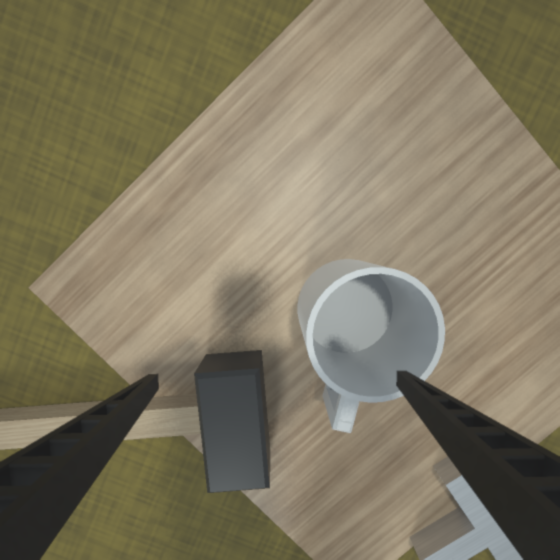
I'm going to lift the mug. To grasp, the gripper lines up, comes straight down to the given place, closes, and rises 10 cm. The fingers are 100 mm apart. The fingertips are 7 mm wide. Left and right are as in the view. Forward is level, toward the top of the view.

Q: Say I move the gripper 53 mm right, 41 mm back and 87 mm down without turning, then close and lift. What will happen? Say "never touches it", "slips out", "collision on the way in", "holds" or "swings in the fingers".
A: holds
